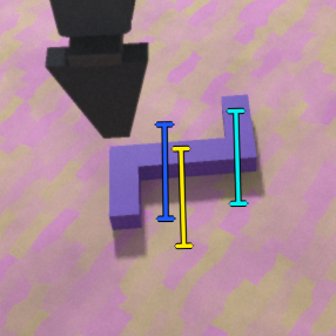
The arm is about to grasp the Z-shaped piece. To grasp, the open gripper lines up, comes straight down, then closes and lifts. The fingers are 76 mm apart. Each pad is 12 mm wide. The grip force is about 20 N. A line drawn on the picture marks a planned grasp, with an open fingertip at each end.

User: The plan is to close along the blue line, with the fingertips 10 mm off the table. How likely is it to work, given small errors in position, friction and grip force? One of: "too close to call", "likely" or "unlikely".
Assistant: likely
